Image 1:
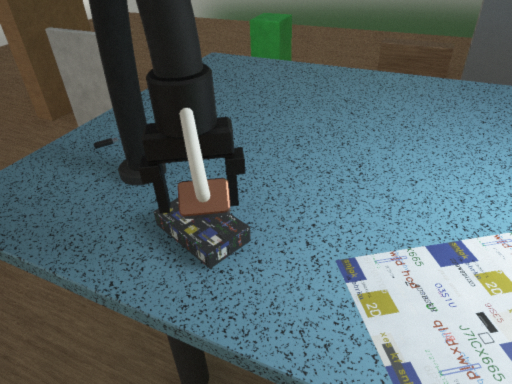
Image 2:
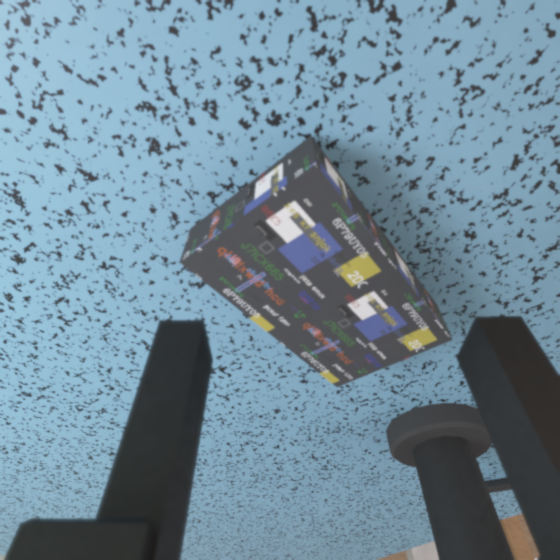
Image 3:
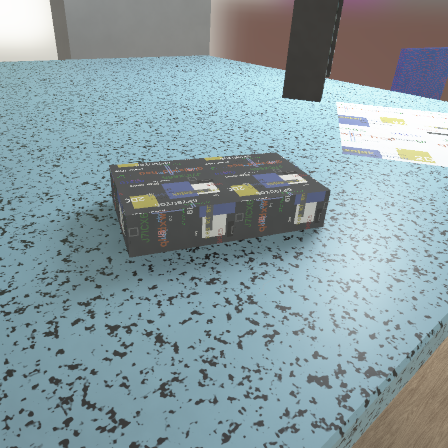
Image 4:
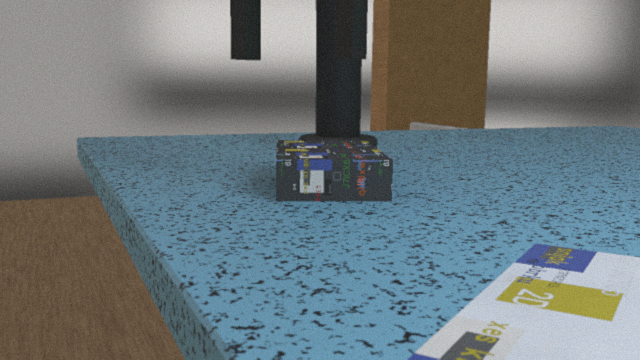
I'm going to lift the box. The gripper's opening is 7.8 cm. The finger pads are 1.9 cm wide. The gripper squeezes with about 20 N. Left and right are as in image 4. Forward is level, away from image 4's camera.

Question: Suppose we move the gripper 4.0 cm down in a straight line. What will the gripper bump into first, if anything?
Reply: Nothing
